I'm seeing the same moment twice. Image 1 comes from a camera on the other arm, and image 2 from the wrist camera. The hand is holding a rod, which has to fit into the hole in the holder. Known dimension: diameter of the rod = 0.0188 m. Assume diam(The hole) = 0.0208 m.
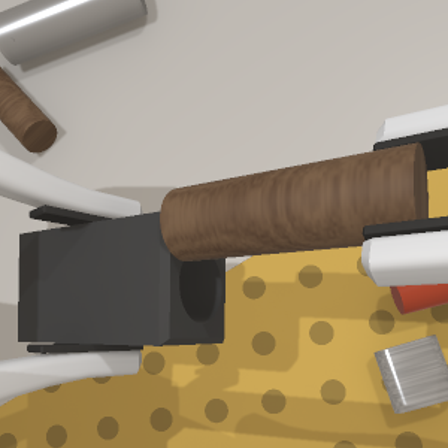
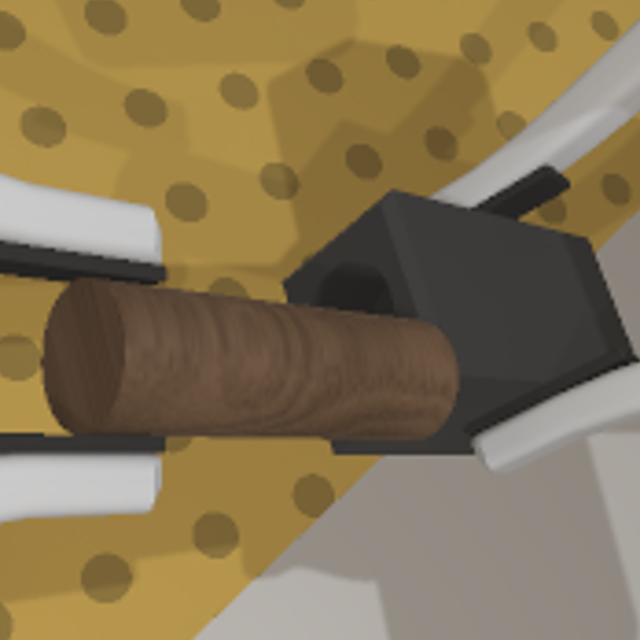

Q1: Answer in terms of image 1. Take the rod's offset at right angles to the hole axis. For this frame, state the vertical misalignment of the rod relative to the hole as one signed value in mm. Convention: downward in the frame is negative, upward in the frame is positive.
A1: +16.6 mm
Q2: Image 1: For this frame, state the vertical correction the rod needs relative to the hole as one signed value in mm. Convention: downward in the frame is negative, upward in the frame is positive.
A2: -16.6 mm
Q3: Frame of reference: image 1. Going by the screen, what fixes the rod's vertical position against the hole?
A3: Bring it lower
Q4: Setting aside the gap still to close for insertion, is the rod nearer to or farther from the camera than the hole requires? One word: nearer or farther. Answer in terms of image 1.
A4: nearer
